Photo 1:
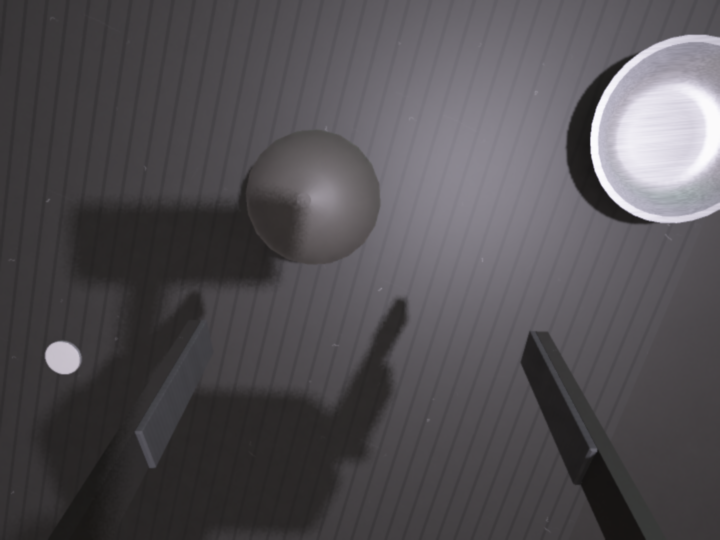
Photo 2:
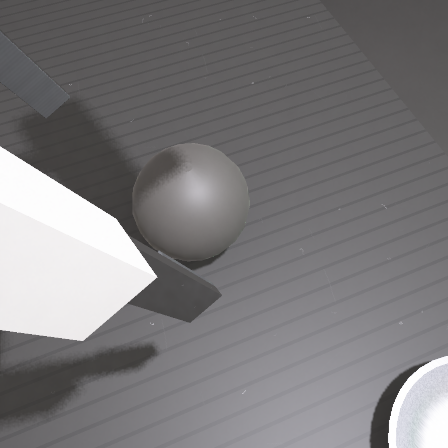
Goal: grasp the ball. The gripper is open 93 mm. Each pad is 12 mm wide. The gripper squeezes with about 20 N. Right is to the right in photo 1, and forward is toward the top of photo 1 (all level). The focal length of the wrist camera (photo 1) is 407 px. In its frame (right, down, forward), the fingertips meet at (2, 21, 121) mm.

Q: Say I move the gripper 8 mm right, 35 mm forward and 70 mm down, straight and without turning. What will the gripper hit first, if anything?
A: The ball

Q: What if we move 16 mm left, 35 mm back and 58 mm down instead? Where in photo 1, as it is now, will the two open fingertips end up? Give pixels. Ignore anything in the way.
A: (229, 365) and (433, 372)

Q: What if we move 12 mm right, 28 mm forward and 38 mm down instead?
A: (276, 229) and (525, 236)

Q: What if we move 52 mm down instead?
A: (257, 294) and (478, 301)

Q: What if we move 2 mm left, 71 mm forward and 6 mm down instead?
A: (193, 89) and (527, 96)
